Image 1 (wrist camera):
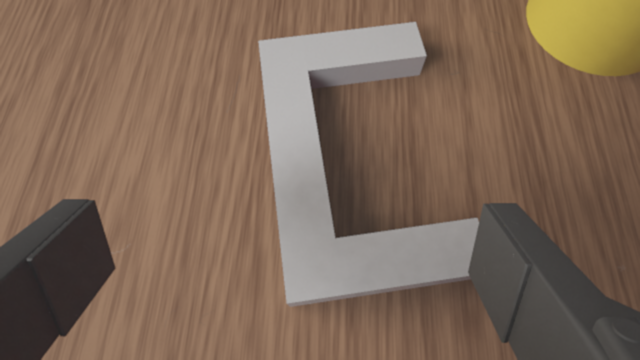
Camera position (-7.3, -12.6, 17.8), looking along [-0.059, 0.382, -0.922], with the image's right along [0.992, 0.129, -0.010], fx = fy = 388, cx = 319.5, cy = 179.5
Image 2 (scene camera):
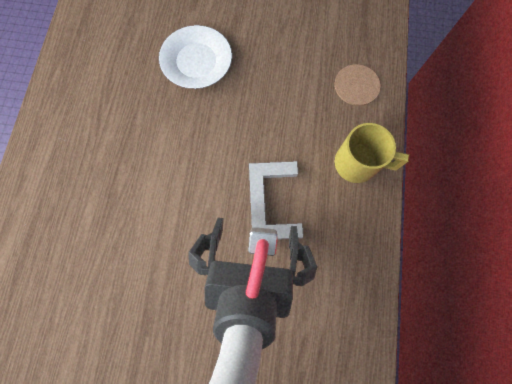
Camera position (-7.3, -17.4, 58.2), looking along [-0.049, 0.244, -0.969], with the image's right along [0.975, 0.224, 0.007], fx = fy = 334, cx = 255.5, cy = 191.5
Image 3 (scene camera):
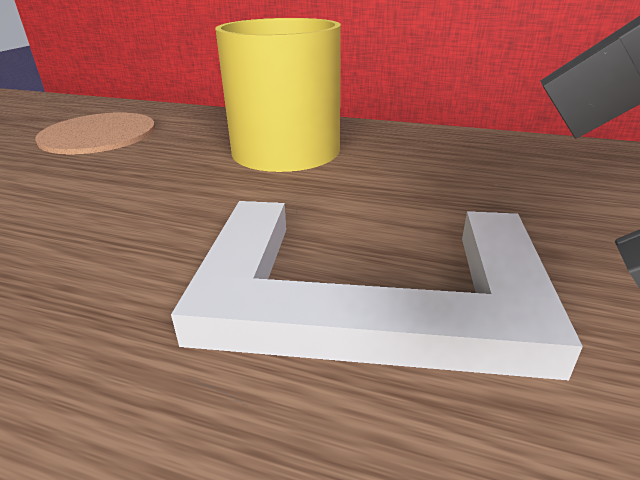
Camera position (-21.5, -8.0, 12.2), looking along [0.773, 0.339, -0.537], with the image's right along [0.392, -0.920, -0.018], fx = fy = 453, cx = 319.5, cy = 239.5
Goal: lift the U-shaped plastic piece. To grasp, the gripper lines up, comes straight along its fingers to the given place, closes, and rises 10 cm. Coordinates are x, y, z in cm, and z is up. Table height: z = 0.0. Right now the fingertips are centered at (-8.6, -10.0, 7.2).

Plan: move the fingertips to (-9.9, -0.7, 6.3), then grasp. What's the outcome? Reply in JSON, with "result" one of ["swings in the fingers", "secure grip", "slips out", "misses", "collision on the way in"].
{"result": "misses"}
